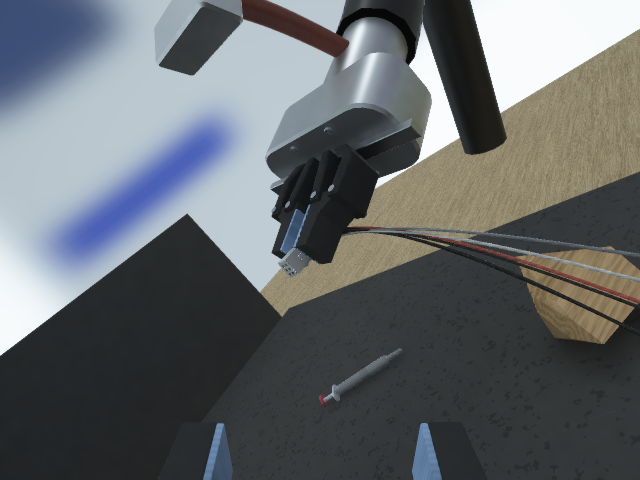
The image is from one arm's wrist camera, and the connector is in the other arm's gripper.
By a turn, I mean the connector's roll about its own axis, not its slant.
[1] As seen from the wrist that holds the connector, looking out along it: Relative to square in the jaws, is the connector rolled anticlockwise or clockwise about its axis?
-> Clockwise
